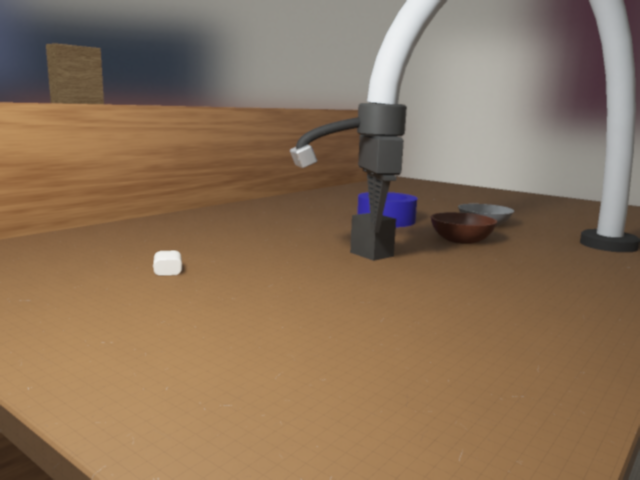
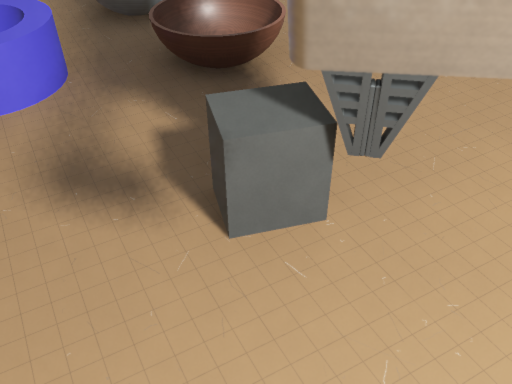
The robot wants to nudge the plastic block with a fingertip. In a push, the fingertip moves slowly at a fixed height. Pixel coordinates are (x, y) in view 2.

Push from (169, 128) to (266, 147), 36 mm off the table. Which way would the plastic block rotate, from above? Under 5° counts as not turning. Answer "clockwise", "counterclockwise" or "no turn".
clockwise
